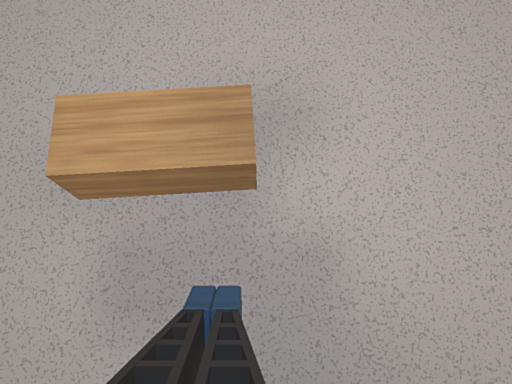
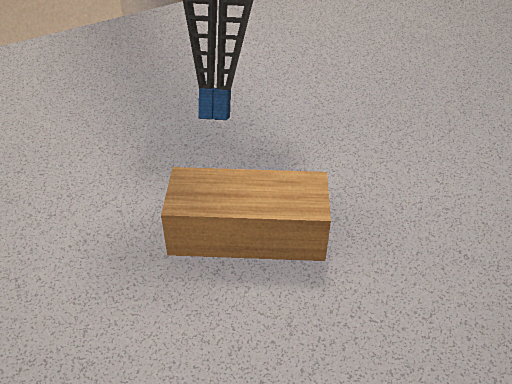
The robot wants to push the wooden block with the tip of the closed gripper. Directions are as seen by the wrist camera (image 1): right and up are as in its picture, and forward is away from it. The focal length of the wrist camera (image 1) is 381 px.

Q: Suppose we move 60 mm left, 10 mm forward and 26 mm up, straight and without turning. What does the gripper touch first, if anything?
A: Nothing

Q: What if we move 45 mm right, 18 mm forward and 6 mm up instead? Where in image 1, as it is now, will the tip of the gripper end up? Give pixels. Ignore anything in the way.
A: (320, 279)

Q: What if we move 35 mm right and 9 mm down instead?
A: (303, 326)

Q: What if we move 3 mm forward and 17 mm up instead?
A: (217, 261)
